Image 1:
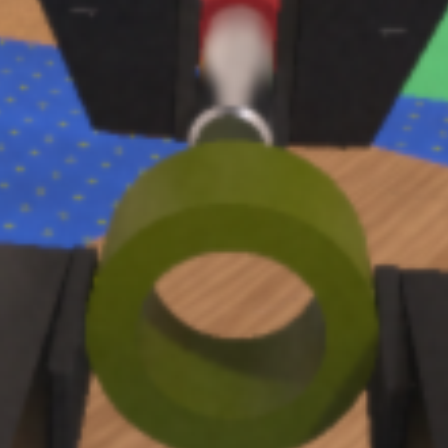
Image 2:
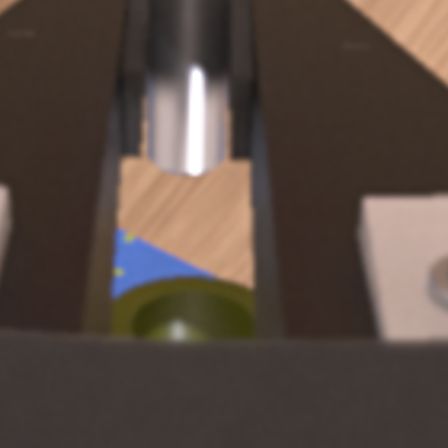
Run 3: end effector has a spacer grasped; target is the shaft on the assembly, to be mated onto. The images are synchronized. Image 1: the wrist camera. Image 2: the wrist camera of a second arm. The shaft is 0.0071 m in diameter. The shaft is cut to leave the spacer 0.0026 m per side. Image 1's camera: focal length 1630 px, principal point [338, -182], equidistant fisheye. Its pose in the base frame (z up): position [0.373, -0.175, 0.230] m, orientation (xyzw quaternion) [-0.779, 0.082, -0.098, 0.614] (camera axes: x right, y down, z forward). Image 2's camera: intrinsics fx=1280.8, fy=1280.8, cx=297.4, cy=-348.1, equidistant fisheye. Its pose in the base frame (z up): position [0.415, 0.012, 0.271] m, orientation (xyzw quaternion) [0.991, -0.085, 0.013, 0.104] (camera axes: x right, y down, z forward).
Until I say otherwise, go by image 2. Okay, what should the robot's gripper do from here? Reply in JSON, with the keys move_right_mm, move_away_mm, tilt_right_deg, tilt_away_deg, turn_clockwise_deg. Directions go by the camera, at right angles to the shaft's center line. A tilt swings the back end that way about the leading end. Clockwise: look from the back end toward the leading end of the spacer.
{"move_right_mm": -1.0, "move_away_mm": -1.2, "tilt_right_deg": 0, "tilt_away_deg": 0, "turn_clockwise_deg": 0}
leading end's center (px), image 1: [235, 262]
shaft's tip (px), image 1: [229, 147]
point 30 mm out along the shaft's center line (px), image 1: [217, 303]
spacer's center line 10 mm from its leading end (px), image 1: [232, 323]
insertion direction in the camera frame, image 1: [-0.04, -0.15, 0.99]
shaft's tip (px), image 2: [185, 159]
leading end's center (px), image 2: [193, 326]
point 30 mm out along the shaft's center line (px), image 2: [182, 403]
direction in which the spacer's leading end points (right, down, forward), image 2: [0.05, -0.99, -0.12]
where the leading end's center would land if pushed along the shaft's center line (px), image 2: [197, 153]
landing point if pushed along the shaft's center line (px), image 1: [241, 162]

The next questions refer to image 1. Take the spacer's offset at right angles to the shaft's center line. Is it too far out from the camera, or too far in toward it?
Too far out from the camera, 1.2 mm.

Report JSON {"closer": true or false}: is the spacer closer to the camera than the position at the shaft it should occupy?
{"closer": false}
